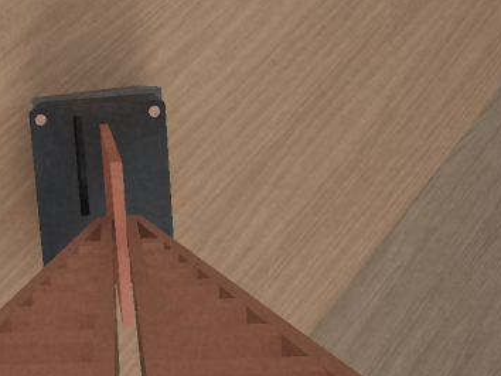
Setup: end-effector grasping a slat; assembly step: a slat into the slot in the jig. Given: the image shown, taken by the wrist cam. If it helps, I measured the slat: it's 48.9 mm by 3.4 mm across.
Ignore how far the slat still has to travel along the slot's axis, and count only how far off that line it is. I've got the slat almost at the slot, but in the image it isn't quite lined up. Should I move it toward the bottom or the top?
bottom

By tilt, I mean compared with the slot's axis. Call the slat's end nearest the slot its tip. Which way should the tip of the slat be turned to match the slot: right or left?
Right

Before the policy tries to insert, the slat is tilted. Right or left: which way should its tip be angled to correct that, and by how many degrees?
Right, 2 degrees

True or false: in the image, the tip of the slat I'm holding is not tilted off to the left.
False

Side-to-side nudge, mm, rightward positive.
-12.4 mm

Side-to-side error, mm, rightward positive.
12.4 mm
